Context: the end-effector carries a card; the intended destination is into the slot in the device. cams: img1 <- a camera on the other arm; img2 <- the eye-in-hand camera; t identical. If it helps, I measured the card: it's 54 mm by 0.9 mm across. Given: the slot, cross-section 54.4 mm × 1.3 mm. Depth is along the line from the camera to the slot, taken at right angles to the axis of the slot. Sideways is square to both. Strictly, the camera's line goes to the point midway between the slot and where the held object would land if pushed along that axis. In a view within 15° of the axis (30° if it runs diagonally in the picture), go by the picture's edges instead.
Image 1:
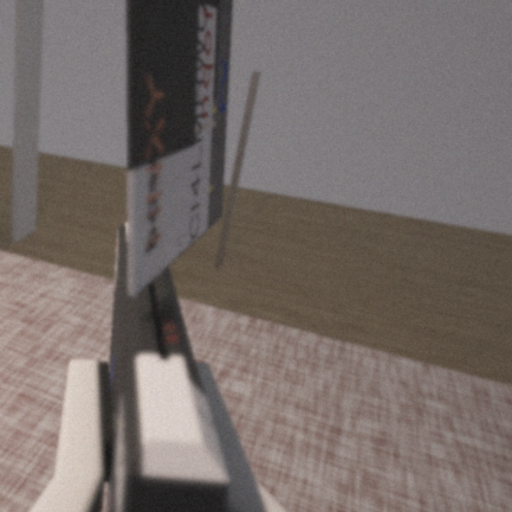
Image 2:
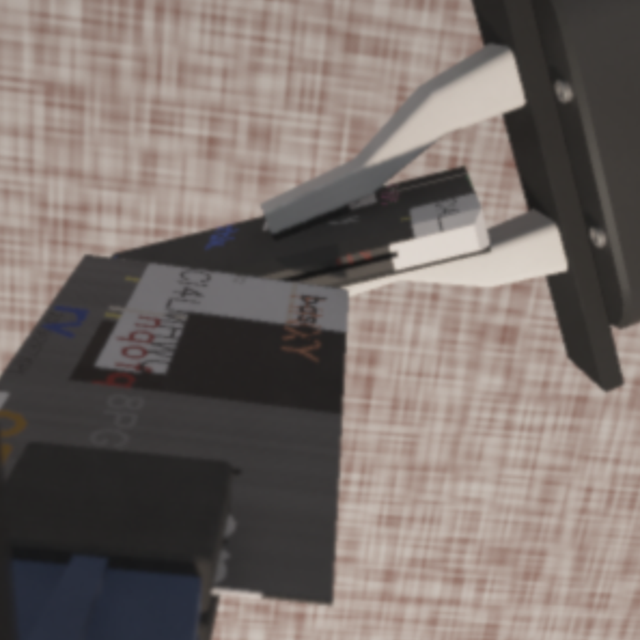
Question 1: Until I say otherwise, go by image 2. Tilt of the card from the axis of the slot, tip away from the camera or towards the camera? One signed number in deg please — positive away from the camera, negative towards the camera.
-4
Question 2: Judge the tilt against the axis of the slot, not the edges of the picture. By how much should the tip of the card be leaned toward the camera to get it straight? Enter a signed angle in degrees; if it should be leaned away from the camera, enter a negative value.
-4°
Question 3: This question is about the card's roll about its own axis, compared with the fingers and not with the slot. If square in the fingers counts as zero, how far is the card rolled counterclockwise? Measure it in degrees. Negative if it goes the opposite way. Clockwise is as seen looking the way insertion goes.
-1
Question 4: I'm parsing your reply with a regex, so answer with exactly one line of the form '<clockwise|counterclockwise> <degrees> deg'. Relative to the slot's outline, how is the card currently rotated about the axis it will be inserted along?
clockwise 23 deg
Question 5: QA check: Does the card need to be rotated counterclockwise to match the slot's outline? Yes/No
Yes
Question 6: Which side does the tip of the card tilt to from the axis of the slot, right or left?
left
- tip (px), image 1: [185, 249]
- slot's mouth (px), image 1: [152, 283]
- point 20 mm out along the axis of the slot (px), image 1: [162, 165]
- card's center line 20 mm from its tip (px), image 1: [188, 136]
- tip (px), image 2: [218, 273]
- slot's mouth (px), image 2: [271, 284]
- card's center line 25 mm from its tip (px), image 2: [197, 332]
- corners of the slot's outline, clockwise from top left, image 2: [153, 310], [391, 252], [393, 258], [155, 315]
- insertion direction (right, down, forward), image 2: [0.00, -0.41, 0.91]
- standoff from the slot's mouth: 3.6 mm
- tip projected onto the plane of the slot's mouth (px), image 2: [221, 267]
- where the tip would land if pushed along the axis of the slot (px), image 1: [183, 268]
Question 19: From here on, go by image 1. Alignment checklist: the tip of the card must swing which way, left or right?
left
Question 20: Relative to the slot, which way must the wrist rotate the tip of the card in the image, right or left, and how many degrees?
Left, 4 degrees
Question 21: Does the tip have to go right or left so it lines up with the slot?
left
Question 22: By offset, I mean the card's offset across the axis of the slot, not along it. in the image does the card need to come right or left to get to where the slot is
left
